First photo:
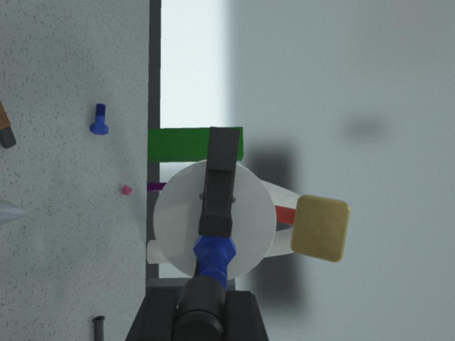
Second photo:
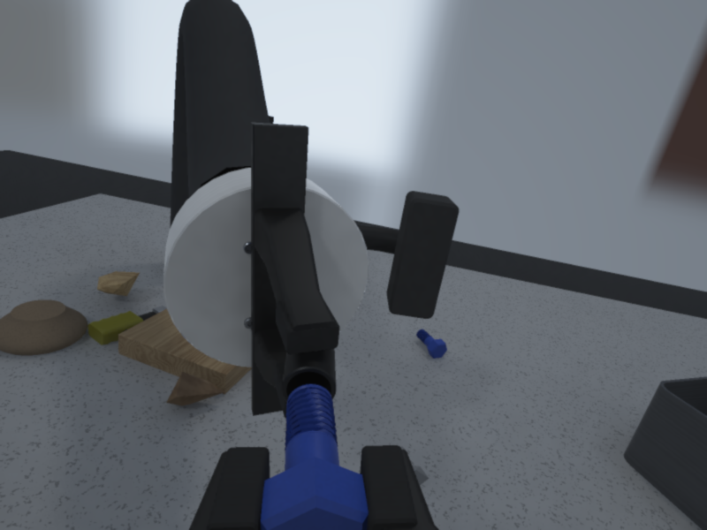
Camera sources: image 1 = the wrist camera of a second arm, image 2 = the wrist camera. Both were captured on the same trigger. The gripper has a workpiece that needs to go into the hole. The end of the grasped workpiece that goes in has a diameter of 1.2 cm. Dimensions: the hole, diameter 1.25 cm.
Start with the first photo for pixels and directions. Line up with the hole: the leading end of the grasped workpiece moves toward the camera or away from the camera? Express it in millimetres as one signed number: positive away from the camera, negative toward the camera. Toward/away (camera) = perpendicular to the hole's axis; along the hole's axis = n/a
0.4
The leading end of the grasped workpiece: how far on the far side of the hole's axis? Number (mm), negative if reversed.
-0.4
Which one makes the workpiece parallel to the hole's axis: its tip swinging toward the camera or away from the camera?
toward
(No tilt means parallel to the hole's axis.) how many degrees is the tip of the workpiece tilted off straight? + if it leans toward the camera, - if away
-3°
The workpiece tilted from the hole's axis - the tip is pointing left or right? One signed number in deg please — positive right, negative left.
0
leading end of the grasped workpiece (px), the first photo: [212, 282]
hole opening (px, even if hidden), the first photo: [203, 295]
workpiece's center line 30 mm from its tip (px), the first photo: [214, 250]
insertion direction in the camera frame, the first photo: [0.02, 0.08, -1.00]
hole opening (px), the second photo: [309, 390]
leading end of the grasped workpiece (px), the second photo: [309, 402]
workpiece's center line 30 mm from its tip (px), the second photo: [313, 506]
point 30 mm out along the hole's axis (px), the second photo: [304, 481]
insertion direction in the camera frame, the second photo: [-0.07, -0.38, 0.92]
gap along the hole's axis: 8.5 mm
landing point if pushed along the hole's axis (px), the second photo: [310, 381]
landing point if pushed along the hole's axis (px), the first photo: [211, 294]
